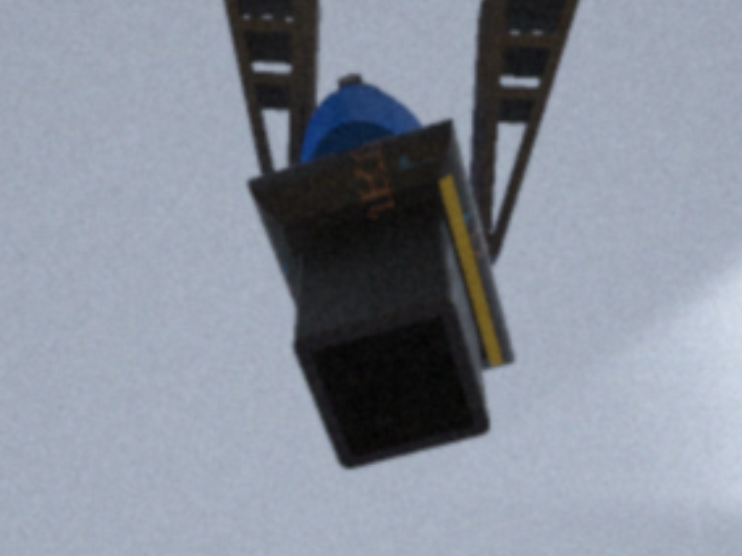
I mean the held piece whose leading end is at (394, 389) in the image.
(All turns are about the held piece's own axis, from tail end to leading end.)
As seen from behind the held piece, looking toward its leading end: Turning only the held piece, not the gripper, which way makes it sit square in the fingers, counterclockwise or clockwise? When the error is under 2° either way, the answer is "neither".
Counterclockwise
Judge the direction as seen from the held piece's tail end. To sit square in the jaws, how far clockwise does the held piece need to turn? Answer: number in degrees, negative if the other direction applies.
-19
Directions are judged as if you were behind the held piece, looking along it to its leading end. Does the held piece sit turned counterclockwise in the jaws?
No
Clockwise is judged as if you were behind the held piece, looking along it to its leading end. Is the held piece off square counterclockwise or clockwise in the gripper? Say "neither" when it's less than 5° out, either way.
Clockwise
